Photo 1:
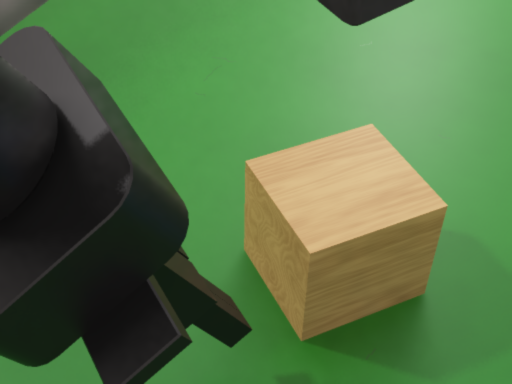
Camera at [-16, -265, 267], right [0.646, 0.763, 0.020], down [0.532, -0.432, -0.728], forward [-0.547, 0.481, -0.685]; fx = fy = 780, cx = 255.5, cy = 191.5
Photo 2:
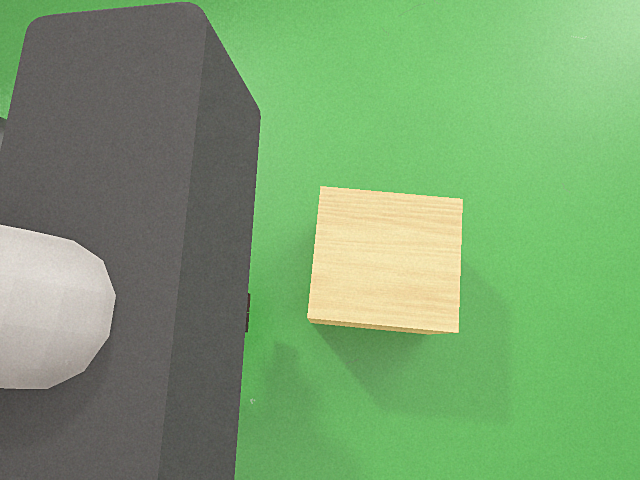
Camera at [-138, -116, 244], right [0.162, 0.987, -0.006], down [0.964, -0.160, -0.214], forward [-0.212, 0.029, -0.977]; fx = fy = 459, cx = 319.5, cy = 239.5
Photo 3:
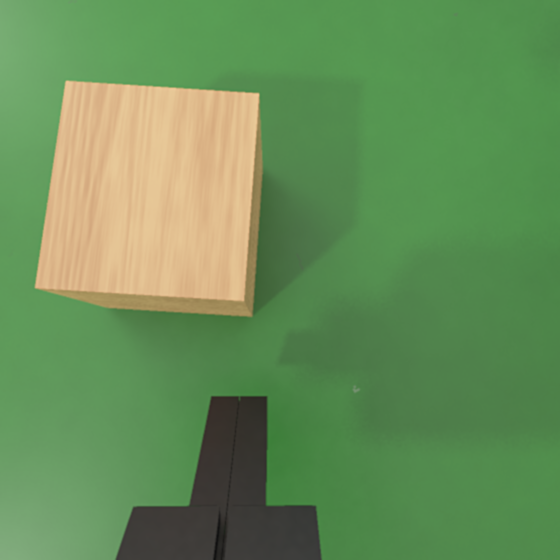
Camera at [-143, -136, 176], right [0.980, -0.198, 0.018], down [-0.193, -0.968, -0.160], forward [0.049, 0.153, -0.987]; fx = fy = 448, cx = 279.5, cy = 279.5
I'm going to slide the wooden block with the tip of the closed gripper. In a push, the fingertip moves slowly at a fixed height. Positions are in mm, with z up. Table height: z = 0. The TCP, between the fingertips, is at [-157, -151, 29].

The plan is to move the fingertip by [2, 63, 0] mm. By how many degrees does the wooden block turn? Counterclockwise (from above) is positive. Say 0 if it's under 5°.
16

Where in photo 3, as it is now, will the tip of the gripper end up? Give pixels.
[212, 218]

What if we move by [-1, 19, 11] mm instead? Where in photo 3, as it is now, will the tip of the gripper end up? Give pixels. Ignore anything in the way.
[222, 347]

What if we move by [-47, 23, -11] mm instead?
[95, 365]

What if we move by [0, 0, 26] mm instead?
[233, 421]

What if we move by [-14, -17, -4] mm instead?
[206, 470]
